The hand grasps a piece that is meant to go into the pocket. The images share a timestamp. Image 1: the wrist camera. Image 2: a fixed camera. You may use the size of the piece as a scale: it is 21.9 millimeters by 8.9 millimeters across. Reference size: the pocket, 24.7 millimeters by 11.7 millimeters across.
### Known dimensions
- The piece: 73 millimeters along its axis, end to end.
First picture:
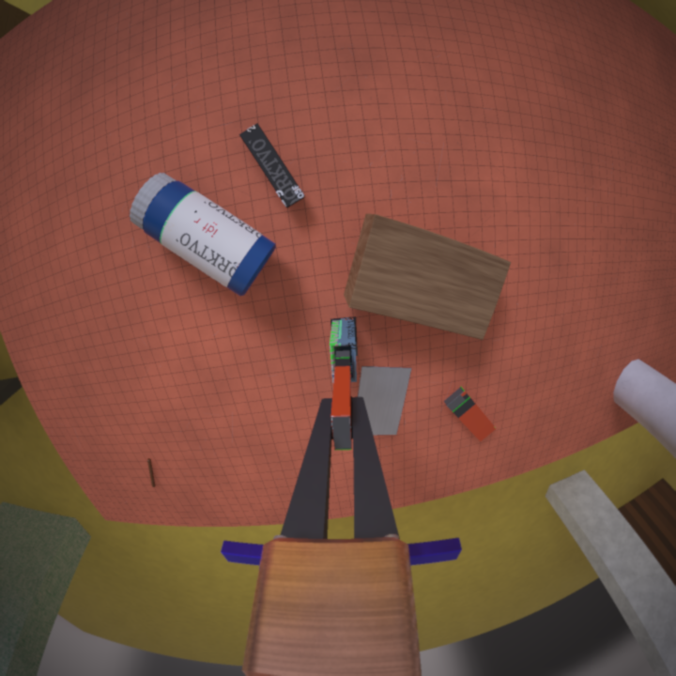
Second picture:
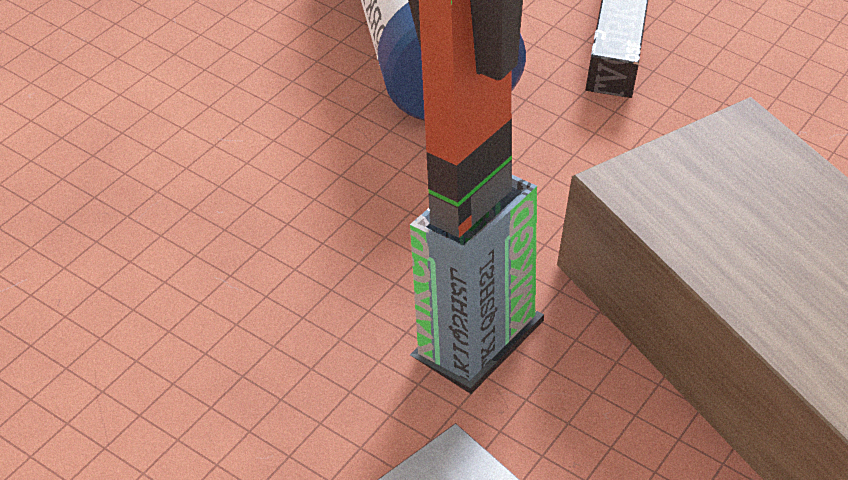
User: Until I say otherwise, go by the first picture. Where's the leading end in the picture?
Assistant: (343, 365)

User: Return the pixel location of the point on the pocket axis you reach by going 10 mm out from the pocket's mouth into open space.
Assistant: (343, 370)

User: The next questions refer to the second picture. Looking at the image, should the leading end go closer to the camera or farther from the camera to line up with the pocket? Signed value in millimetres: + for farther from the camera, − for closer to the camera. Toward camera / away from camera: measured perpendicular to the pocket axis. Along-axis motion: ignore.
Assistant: 1.1

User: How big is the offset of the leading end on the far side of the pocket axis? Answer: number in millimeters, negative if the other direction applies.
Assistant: -1.1

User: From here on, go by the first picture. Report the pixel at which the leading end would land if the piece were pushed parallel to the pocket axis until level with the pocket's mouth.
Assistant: (343, 365)

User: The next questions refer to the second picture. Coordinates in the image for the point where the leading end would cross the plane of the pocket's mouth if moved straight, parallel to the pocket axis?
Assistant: (471, 207)

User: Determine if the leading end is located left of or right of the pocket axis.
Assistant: Left

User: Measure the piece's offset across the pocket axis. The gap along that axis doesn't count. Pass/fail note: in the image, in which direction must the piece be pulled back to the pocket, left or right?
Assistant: Right

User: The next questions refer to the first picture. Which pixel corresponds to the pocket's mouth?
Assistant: (343, 363)

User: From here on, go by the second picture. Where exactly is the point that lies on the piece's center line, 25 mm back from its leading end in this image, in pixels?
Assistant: (469, 126)

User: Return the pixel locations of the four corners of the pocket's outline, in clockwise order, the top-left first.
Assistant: (425, 222), (484, 170), (522, 187), (463, 241)

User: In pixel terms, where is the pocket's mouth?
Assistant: (474, 204)

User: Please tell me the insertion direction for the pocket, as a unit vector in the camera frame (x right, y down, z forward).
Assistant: [0.04, 0.74, 0.67]

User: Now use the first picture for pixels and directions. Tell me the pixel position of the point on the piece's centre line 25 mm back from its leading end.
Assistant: (343, 384)

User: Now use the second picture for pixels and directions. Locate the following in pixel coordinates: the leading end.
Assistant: (471, 207)

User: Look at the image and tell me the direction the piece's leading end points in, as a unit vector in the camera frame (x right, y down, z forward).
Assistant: [0.04, 0.74, 0.67]

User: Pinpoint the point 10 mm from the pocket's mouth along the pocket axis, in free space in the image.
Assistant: (473, 173)

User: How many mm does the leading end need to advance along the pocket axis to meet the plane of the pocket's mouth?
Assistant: 0.2 mm
